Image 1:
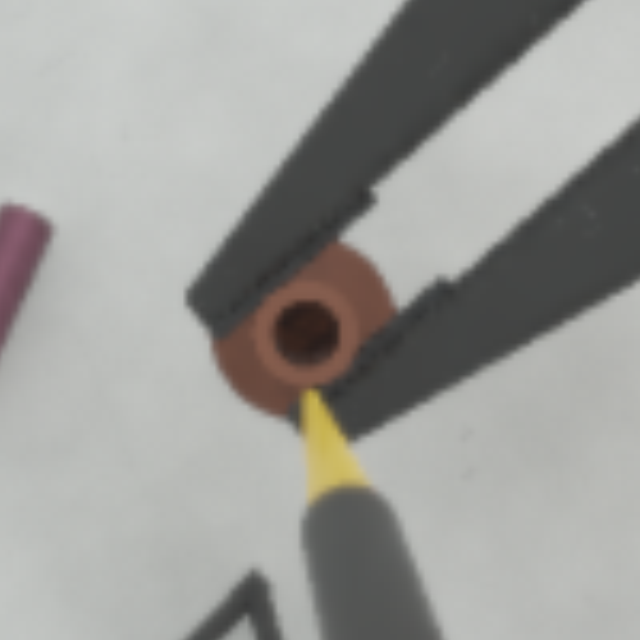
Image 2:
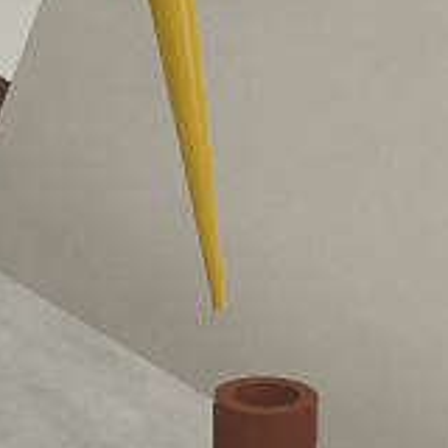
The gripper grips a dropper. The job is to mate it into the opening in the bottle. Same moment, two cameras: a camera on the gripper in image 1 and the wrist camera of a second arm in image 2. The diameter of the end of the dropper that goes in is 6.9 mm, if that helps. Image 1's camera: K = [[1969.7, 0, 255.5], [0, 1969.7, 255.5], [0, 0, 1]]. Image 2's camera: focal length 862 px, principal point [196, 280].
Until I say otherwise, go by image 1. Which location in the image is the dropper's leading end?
[310, 396]

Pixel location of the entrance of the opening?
[306, 333]

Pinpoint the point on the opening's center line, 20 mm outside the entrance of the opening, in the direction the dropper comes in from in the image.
[307, 337]

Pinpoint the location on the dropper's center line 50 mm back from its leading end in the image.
[346, 520]

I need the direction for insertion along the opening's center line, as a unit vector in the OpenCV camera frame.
[0.02, 0.02, 1.00]

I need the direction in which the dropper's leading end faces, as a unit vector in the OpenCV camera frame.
[-0.03, -0.14, 0.99]

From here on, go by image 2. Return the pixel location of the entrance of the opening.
[265, 394]

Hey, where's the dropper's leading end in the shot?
[219, 308]

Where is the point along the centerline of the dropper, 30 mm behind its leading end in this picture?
[179, 46]

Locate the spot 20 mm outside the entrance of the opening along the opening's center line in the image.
[269, 221]

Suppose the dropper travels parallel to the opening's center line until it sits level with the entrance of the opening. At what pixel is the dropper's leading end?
[219, 381]

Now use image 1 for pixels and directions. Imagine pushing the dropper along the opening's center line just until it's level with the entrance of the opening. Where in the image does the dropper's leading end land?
[309, 392]

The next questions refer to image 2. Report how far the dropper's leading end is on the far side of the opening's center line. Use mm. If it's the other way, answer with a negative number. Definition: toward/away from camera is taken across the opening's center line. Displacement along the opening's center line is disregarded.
3.8

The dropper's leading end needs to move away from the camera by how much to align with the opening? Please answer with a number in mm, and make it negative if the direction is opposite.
-3.8

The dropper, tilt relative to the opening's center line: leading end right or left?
right

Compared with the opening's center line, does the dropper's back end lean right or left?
left

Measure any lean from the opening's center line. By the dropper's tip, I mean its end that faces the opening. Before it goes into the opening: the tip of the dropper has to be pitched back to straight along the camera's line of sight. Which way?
Away from the lens

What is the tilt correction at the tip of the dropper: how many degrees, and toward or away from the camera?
3° away from the camera

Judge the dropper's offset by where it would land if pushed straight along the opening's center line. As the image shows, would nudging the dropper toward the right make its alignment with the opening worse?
No

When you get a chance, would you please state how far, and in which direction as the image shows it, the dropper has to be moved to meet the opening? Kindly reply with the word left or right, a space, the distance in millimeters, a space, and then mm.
right 5.5 mm
